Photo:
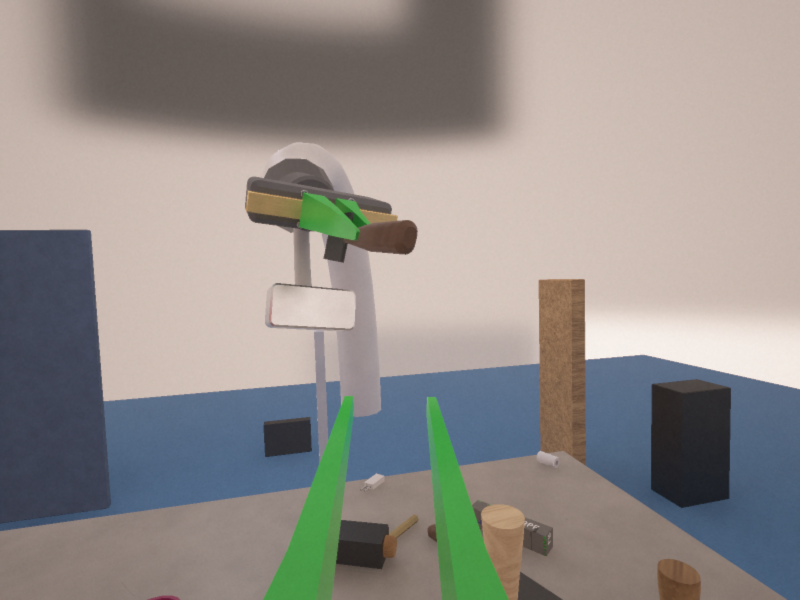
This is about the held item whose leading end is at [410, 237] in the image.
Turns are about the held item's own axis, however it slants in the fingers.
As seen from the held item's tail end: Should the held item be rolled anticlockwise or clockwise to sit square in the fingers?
clockwise
